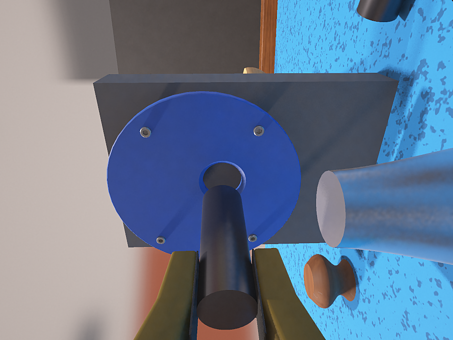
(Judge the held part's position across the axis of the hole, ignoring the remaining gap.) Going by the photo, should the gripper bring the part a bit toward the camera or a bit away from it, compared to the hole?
A bit toward the camera, 5.4 mm.
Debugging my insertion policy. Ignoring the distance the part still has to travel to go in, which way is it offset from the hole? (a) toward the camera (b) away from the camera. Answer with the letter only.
b
